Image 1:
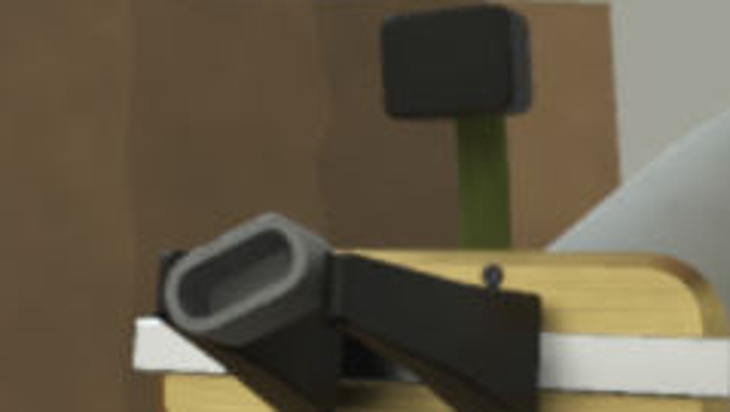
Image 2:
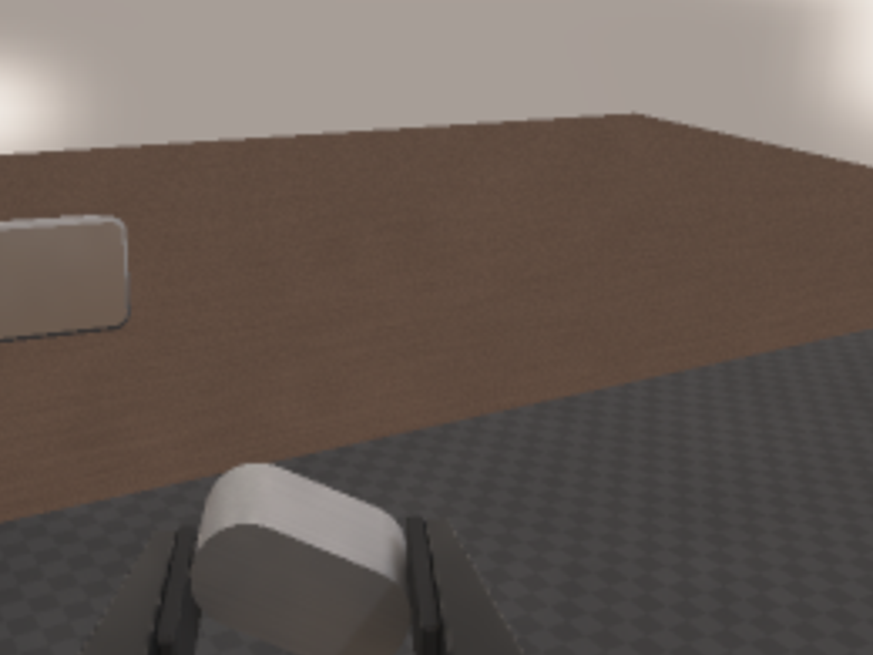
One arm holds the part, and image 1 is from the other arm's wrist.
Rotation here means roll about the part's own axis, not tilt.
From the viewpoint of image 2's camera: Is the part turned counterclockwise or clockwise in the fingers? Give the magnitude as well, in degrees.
26° clockwise
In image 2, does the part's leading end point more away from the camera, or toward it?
Away
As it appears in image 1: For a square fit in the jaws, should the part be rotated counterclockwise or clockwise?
Clockwise
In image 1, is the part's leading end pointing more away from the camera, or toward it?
Toward
